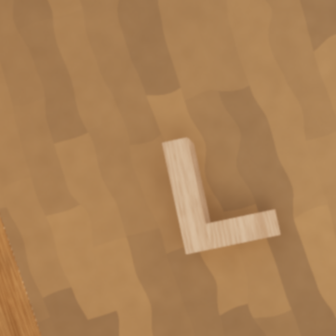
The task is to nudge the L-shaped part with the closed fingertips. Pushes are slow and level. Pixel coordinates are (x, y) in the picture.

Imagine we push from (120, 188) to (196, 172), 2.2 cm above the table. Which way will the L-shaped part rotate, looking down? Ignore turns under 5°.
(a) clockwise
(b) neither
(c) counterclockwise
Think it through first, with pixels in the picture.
In the picture, it goes mostly right.
The center of mass is at (210, 209).
The push's line passes above the center of mass.
Pushing right, above the center of mass, turns it clockwise.
Answer: a
